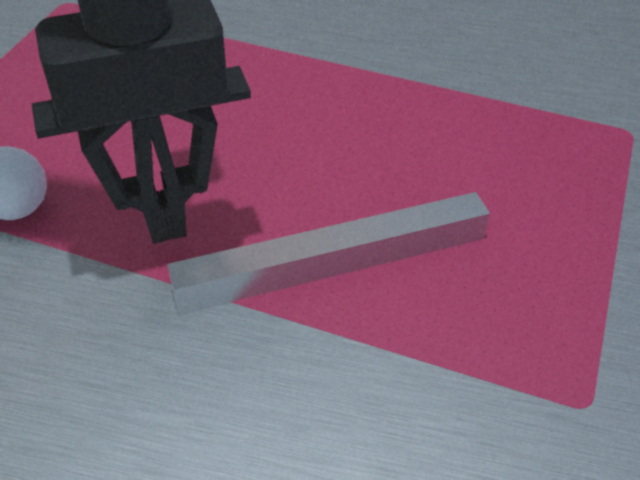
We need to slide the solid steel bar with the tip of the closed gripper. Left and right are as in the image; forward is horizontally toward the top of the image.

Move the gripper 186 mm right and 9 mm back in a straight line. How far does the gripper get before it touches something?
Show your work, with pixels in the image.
Path of the gripper's tip: [167, 230] to [469, 244]
Height above the table: 15 mm to 15 mm
After 72 mm, a finger hits the solid steel bar at [270, 240].
Answer: About 72 mm
